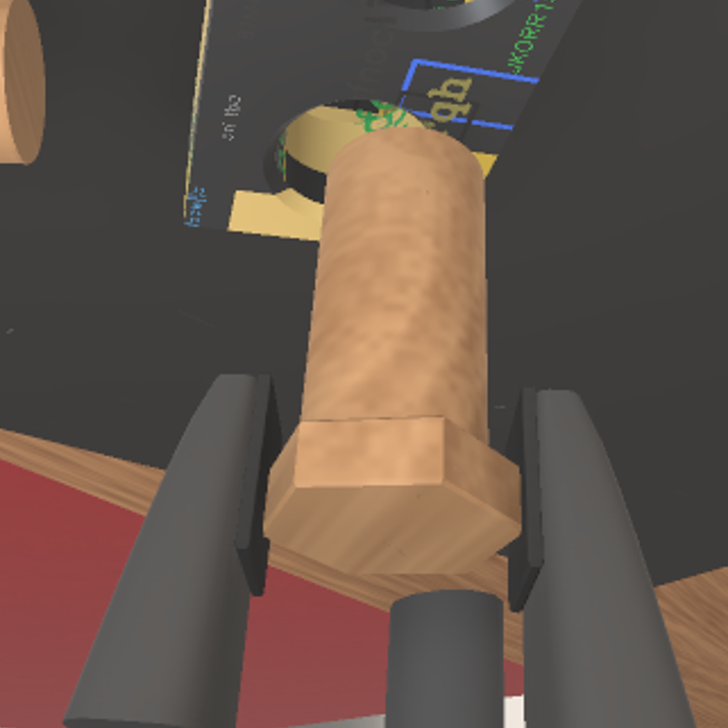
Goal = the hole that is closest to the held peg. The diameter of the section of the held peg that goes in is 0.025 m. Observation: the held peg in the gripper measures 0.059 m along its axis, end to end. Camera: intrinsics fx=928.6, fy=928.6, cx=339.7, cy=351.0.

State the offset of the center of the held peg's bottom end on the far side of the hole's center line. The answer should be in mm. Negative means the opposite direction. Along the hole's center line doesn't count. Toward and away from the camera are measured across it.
1.3
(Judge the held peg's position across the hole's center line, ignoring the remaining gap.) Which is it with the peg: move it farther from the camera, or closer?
Move it closer to the camera, 1.3 mm.
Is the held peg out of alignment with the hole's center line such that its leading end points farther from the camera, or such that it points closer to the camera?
Farther
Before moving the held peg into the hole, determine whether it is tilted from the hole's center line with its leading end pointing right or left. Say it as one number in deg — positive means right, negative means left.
5
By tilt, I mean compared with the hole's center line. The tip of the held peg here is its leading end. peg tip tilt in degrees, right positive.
5
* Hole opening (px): (354, 167)
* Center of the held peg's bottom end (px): (405, 185)
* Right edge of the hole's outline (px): (434, 161)
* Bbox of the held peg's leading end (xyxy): [327, 126, 484, 235]
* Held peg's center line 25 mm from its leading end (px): (399, 313)
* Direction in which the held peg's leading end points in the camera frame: [0.07, -0.84, 0.54]
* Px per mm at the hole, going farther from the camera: 4.2
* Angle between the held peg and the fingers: 0°
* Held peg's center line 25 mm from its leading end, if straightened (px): (415, 317)
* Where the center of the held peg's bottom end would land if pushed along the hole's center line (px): (403, 169)
